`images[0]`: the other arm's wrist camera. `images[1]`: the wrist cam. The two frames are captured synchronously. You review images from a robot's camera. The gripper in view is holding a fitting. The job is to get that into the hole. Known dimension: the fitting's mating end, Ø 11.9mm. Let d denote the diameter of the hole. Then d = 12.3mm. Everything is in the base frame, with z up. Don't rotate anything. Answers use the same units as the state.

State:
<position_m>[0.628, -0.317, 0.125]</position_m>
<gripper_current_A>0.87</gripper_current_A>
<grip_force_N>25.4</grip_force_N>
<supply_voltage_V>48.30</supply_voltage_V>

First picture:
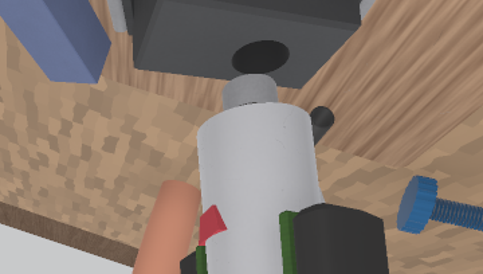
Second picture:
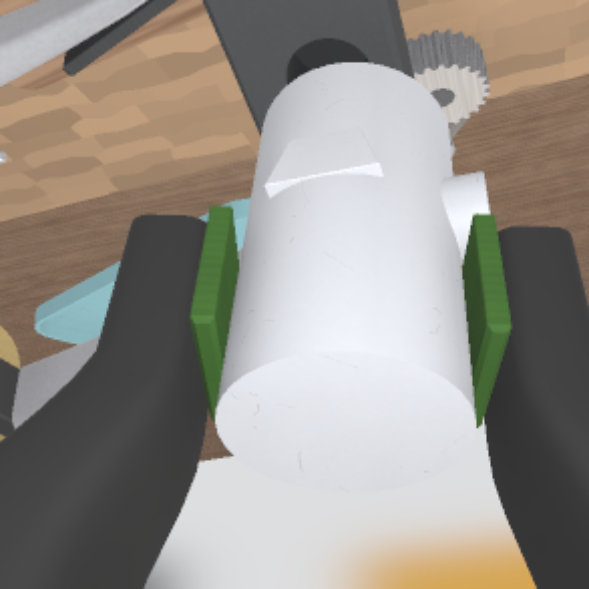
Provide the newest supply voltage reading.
48.30 V

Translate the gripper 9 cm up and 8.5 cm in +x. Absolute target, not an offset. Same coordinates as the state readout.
[0.713, -0.317, 0.215]
